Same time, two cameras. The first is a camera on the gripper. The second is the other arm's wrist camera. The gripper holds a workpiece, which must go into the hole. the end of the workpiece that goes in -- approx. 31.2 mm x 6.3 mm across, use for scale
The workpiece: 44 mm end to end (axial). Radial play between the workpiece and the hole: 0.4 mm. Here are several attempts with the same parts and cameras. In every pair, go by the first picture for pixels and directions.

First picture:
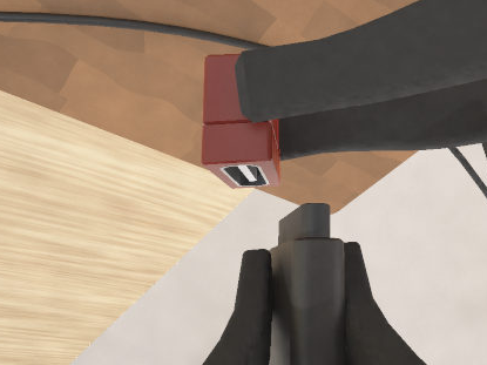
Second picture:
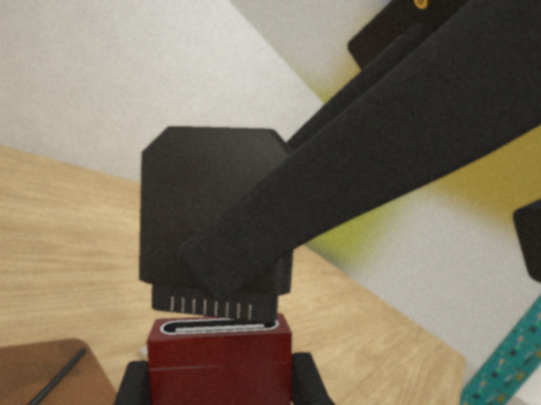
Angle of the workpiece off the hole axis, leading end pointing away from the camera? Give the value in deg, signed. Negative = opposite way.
4
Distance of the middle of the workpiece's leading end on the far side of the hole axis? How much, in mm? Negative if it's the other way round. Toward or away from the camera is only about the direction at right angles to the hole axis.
1
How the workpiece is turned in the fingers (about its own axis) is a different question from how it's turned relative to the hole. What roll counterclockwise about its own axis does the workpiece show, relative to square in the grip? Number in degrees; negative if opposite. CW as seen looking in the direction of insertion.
-13
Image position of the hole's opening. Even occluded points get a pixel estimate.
(247, 177)
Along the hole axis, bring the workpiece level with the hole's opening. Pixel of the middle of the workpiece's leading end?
(299, 174)

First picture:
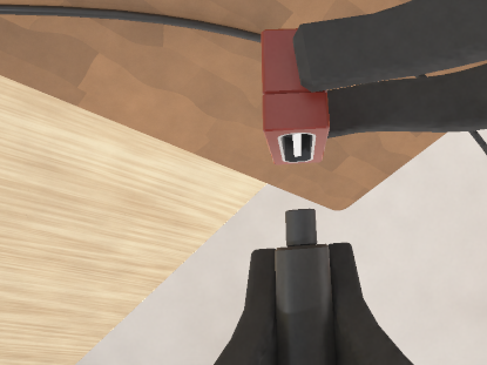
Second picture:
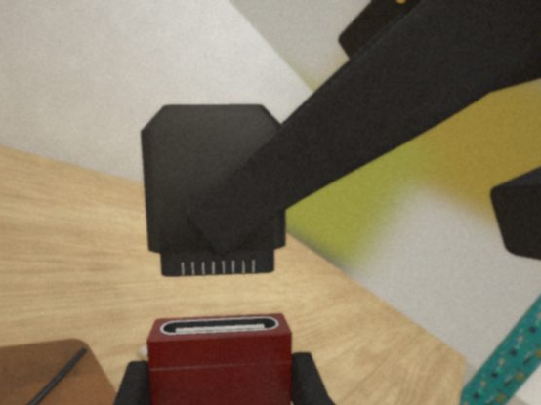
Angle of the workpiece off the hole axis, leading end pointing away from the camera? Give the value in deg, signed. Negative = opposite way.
0
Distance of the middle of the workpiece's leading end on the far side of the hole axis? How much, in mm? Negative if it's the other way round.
0
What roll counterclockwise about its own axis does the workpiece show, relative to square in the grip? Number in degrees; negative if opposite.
0
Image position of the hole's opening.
(297, 149)
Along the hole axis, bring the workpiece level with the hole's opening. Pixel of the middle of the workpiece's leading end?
(297, 149)

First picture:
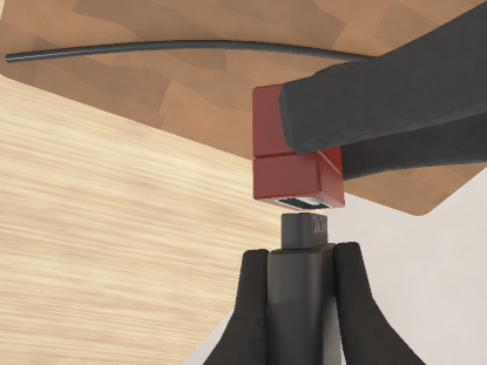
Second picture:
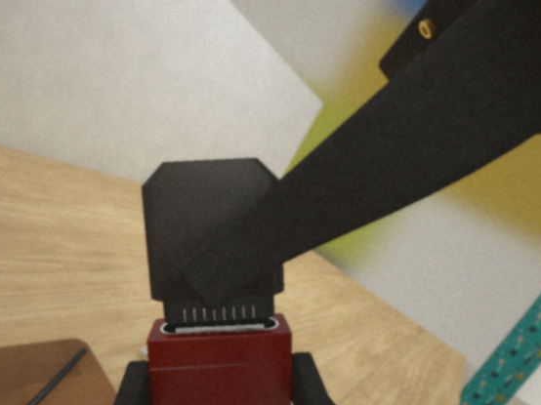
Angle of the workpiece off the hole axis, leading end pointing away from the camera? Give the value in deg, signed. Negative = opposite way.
-2
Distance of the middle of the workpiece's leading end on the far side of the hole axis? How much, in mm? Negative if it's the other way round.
0
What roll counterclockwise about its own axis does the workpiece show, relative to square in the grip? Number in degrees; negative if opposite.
11
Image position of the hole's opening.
(306, 204)
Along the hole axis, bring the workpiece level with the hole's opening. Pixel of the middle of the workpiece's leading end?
(306, 204)

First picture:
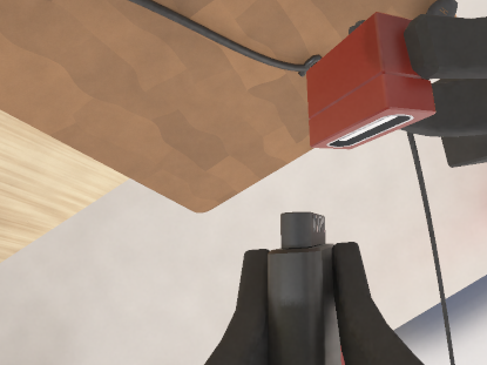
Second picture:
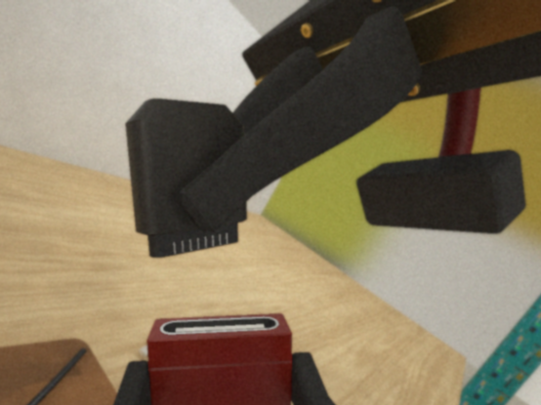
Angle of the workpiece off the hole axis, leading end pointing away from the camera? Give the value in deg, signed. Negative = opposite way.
-1
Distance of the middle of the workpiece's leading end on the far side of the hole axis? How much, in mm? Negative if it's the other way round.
-2
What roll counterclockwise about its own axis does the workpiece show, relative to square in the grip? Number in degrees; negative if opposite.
10
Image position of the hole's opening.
(365, 132)
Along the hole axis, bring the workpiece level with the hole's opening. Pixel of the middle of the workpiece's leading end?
(301, 135)
